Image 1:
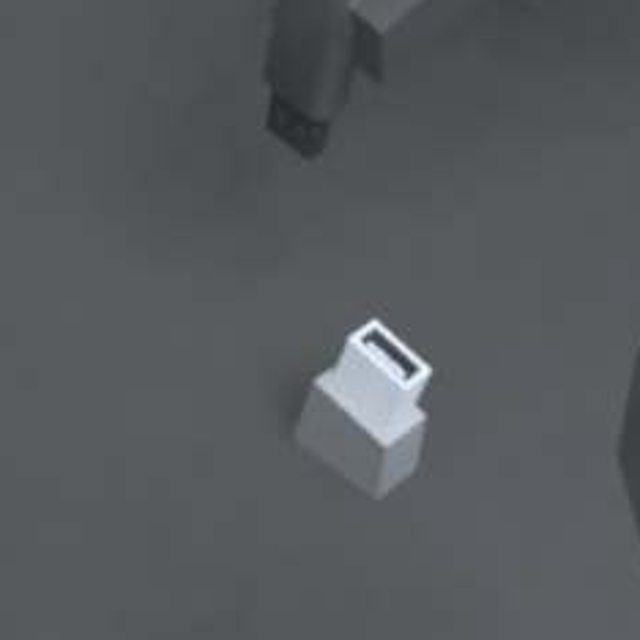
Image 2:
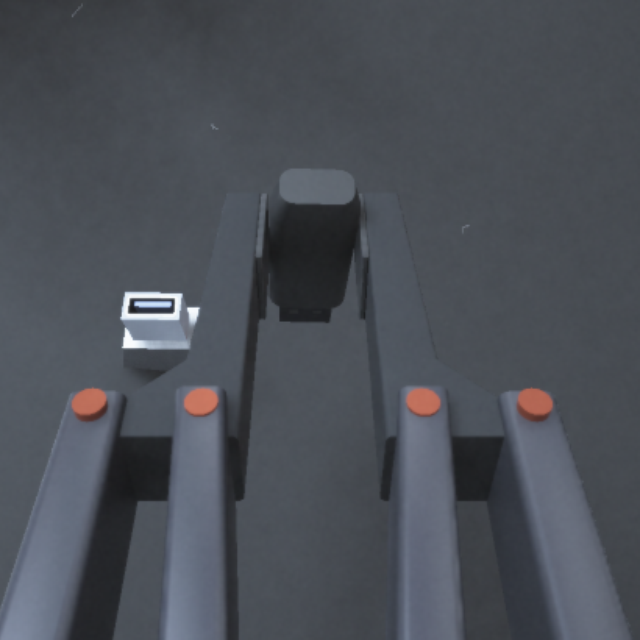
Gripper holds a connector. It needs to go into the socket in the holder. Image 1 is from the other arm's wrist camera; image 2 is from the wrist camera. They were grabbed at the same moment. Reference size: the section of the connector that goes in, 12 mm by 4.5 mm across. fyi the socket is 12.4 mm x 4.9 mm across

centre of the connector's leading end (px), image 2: (304, 314)
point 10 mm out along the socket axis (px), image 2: (144, 289)
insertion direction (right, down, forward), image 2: [0.00, 0.48, 0.87]

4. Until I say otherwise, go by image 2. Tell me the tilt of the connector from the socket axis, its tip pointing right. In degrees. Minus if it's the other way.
-4

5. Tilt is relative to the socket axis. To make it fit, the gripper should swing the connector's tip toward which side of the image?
Right
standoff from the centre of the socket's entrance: 17 mm
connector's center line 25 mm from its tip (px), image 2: (309, 260)
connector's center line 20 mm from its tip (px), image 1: (311, 58)
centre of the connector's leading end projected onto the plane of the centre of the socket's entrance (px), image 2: (305, 341)
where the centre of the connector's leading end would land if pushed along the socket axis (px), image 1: (275, 203)
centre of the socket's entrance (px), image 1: (390, 354)
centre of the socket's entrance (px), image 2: (151, 306)
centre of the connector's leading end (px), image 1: (294, 140)

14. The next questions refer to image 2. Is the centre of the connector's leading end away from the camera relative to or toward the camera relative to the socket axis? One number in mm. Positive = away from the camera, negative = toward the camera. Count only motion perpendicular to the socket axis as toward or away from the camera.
-21

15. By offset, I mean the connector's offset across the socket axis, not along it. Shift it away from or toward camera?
Away

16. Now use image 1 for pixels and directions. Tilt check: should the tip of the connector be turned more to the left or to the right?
left

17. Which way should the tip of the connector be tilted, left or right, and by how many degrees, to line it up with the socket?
Left, 4 degrees

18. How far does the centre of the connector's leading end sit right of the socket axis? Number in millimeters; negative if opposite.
-32

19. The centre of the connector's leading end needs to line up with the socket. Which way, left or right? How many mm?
32 mm right
